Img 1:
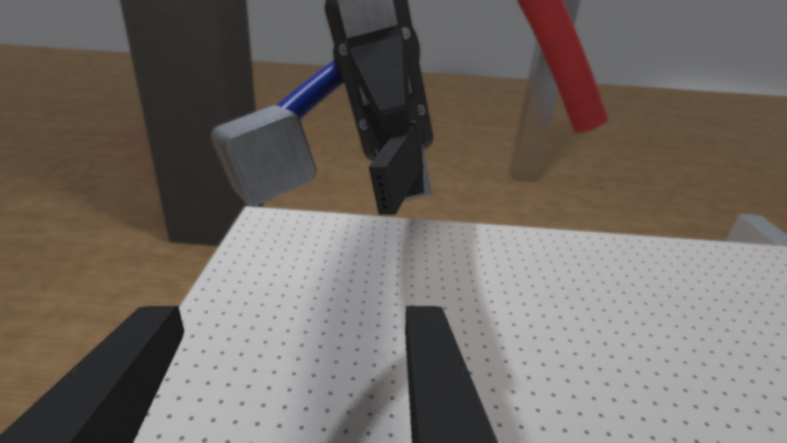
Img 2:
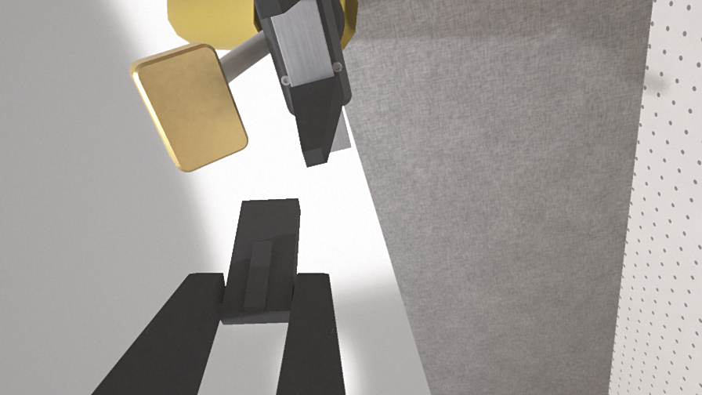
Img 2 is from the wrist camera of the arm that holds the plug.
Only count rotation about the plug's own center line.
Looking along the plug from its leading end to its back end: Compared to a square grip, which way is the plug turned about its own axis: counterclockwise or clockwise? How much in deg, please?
clockwise, 3°
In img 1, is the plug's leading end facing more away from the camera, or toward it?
toward
